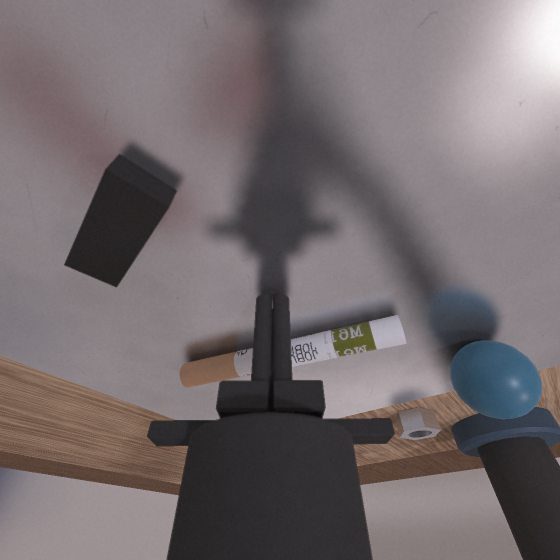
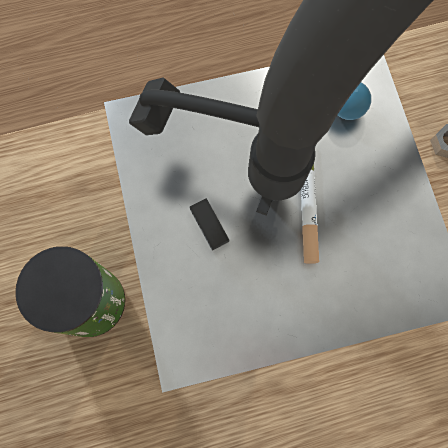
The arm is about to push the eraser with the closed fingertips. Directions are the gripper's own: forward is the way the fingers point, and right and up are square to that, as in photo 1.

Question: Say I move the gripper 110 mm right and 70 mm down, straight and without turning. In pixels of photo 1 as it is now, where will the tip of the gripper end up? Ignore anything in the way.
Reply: (432, 369)

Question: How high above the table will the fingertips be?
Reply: 4 mm

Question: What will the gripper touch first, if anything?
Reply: The marker

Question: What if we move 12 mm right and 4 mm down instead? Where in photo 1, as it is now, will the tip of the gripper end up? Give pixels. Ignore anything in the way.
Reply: (294, 312)

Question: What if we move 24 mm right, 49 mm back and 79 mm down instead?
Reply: (315, 454)

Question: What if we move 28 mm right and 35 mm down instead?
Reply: (320, 343)
